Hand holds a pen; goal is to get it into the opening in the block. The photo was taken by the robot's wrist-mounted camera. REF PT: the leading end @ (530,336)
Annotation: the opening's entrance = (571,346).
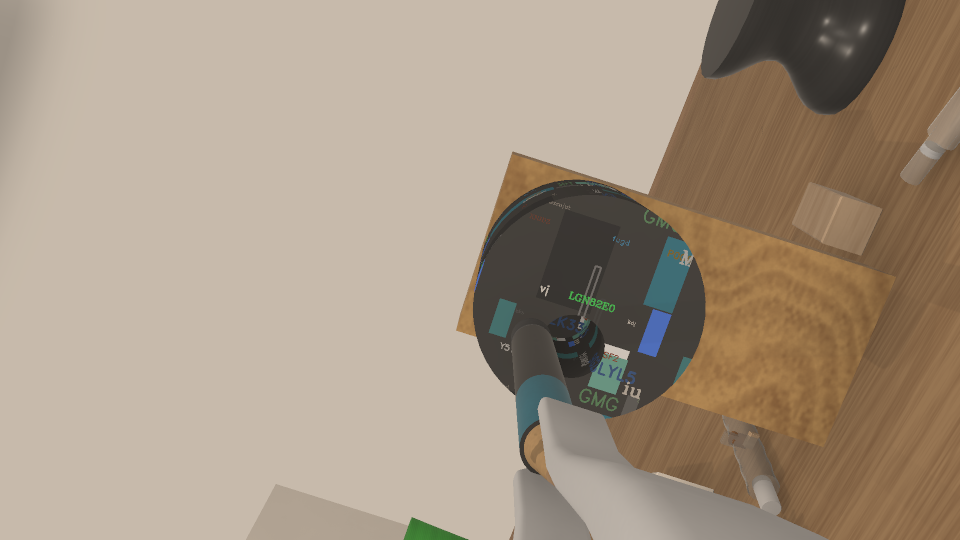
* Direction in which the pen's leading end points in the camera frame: [0.03, -0.13, 0.99]
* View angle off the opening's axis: 17 degrees
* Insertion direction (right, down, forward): [0.05, -0.18, 0.98]
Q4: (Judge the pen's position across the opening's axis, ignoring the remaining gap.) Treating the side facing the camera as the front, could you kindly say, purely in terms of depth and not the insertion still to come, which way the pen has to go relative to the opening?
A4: Toward the back
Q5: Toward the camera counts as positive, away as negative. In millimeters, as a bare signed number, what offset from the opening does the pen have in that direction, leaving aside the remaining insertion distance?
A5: 6.9
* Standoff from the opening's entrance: 7.1 mm
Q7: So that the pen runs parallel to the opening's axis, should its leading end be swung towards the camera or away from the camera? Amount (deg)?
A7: Towards, 2 degrees
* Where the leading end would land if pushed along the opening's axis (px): (530,330)
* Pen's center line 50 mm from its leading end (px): (540,389)
